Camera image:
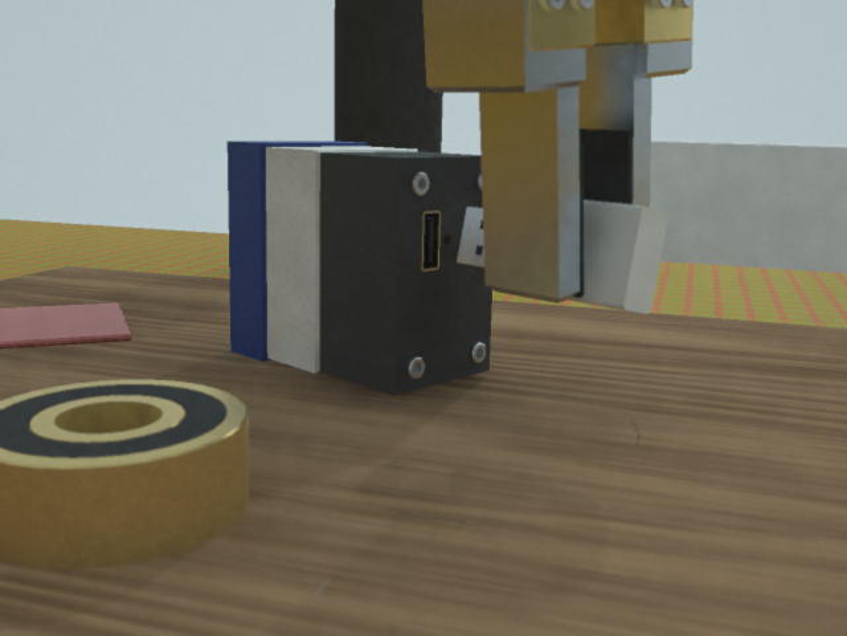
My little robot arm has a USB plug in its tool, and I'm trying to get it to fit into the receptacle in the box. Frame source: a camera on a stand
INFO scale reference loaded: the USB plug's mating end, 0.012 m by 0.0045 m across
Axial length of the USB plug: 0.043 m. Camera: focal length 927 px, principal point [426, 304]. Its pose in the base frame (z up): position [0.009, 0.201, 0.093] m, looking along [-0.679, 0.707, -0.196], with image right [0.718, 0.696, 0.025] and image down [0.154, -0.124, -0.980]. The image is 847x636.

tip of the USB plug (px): [467, 236]
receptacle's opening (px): [431, 240]
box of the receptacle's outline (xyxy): [422, 212, 439, 269]
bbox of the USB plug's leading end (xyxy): [455, 206, 479, 265]
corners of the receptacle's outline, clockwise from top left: [424, 213], [439, 212], [437, 267], [422, 269]
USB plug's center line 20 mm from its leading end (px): [544, 247]
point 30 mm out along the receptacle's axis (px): [540, 257]
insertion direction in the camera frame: [-0.72, -0.15, 0.68]
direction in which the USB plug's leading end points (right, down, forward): [-0.72, -0.15, 0.68]
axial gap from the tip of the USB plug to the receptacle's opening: 12 mm
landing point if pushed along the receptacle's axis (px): [427, 230]
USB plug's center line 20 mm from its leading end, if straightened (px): [544, 247]
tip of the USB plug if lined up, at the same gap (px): [471, 246]
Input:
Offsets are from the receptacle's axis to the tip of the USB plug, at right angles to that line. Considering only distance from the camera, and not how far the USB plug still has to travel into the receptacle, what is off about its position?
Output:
It is too close to the camera
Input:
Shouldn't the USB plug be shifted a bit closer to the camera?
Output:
No
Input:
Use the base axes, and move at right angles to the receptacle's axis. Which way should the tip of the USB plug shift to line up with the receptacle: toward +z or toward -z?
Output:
-z
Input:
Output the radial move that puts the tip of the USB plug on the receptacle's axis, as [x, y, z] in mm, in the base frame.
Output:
[0.0, 1.1, -2.3]
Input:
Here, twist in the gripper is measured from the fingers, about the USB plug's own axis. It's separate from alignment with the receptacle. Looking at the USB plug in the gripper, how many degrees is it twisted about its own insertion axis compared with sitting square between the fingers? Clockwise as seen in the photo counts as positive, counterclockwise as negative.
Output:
19°
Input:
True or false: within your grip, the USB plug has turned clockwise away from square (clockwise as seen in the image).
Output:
True
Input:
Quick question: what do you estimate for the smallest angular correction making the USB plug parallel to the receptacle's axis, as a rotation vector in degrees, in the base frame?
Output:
[0, 0, 0]
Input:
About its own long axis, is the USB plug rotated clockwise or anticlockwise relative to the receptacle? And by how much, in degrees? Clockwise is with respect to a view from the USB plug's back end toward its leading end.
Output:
13° clockwise
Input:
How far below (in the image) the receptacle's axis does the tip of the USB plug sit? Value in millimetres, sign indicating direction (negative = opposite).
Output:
-2
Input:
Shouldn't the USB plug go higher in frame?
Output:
No
